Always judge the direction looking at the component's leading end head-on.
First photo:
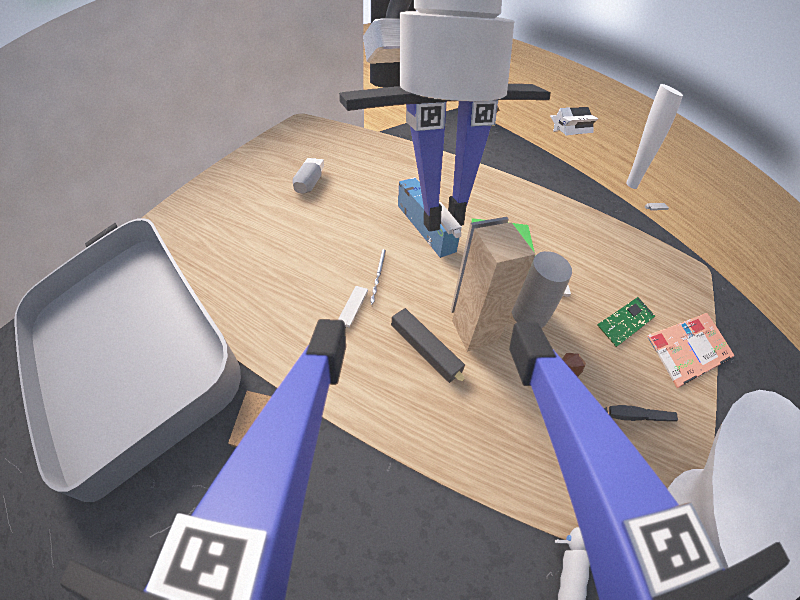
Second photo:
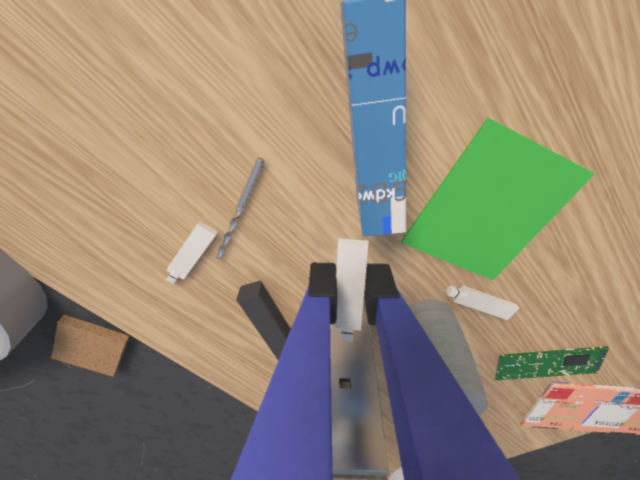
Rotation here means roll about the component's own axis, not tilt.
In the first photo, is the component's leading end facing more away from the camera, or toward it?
toward
